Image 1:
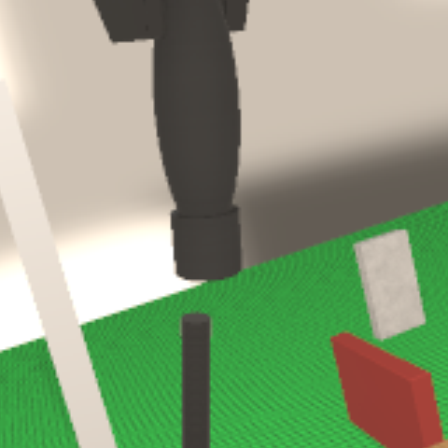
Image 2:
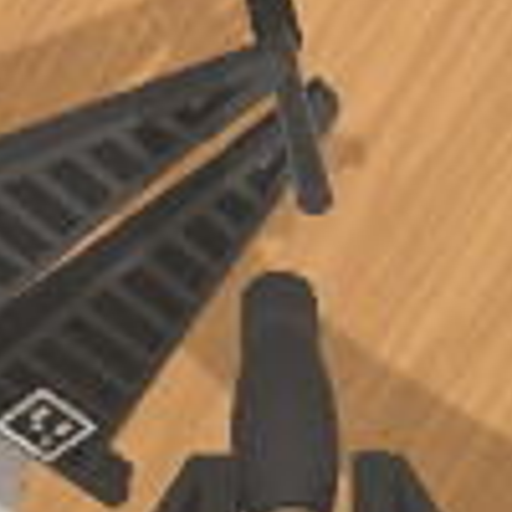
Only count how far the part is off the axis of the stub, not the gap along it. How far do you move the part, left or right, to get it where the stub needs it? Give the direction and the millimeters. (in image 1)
2 mm left
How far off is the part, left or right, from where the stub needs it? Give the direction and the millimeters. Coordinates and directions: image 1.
2 mm right
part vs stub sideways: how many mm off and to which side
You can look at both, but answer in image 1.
2 mm, right
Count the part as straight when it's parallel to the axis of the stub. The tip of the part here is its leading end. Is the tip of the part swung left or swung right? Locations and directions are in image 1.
It's swung right.
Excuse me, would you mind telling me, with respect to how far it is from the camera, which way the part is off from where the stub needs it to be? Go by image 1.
Too near the camera
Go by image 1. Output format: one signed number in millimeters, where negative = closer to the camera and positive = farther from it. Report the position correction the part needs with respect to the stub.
11
